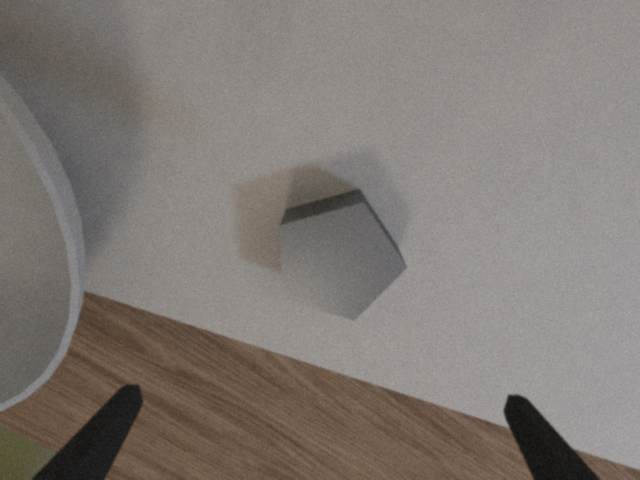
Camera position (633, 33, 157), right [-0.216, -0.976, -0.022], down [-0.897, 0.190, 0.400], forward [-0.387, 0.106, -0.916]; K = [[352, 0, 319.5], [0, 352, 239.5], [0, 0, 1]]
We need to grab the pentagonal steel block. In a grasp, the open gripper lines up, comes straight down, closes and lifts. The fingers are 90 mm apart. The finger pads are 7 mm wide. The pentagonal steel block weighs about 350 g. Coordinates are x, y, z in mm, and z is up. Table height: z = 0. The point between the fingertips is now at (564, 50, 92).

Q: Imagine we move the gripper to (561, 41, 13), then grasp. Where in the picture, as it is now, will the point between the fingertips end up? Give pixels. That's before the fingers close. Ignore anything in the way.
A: (344, 258)

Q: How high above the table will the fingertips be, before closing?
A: 13 mm

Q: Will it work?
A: Yes.

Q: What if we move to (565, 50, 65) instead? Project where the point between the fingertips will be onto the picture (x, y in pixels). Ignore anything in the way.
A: (322, 325)

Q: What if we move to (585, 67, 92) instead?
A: (227, 344)
